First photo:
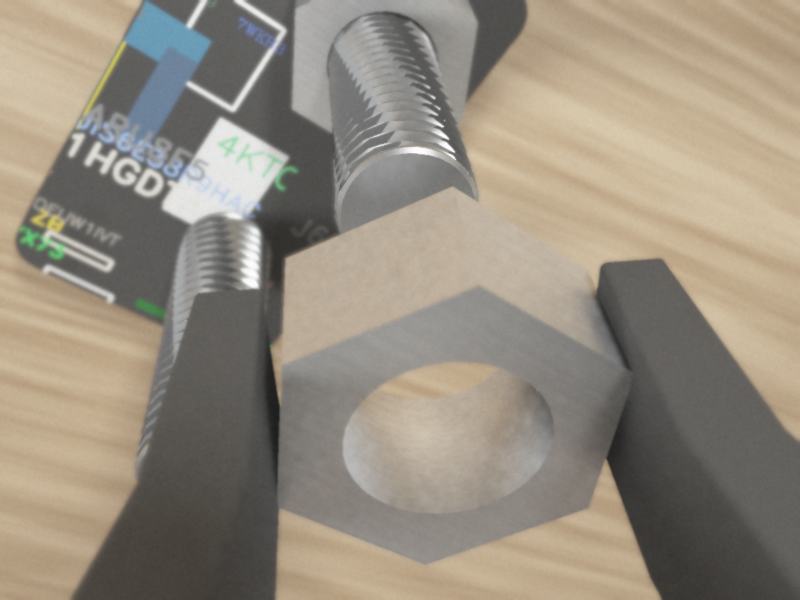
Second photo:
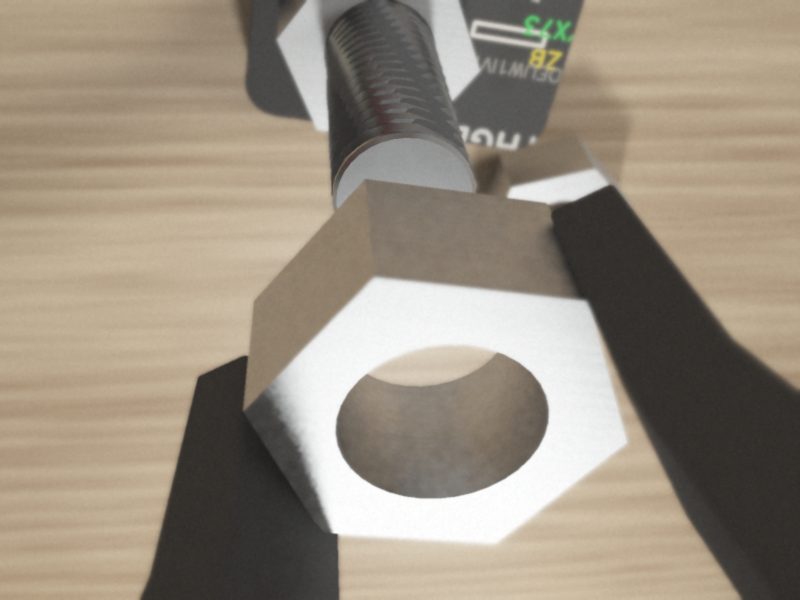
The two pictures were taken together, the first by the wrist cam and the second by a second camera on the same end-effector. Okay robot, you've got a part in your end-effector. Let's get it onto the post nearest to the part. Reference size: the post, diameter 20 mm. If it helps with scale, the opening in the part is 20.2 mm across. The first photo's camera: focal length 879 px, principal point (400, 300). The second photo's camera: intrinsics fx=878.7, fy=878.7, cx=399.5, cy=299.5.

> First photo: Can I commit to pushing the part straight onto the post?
Yes. It's lined up and straight, so guide it straight on.
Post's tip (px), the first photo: (408, 214)
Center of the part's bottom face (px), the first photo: (429, 332)
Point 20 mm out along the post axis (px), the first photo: (424, 303)
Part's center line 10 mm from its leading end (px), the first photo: (440, 393)
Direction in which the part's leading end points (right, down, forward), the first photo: [-0.08, -0.59, 0.80]
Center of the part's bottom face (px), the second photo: (424, 316)
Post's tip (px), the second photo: (404, 200)
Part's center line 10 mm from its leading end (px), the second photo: (434, 377)
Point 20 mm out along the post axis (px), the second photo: (419, 288)
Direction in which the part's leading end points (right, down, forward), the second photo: [-0.08, -0.59, 0.80]
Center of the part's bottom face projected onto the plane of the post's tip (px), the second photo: (404, 200)
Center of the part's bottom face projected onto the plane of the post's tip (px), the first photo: (408, 214)
